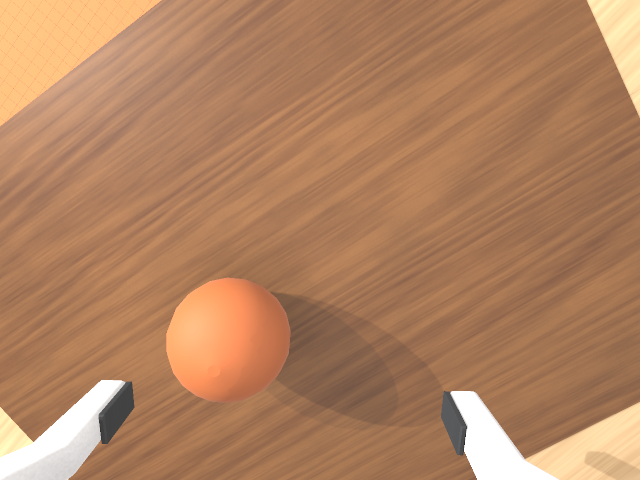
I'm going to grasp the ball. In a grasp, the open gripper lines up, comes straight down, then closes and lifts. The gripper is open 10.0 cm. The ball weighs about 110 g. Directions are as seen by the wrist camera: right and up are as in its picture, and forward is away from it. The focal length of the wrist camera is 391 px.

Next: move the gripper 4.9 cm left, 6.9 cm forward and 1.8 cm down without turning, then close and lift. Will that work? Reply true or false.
false

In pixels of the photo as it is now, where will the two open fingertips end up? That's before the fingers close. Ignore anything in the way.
(101, 375) and (300, 381)

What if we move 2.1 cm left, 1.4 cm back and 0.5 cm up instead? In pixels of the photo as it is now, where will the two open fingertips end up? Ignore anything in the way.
(37, 396) and (382, 406)
